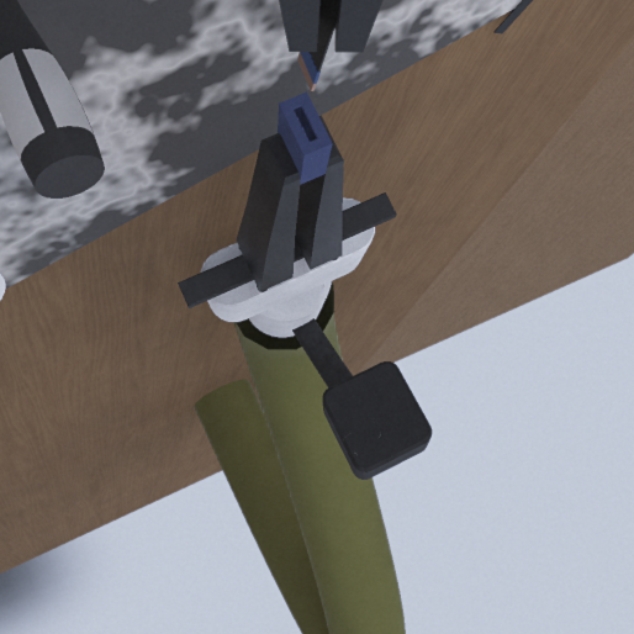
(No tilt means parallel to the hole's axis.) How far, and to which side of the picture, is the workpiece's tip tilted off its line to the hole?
5° to the left
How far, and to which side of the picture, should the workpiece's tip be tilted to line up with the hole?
5° to the right
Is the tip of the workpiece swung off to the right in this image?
No.
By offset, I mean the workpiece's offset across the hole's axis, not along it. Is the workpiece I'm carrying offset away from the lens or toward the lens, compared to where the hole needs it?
It's offset away from the lens.
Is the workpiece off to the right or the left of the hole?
It's off to the left.
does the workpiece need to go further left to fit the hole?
no
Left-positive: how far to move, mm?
-1.4 mm
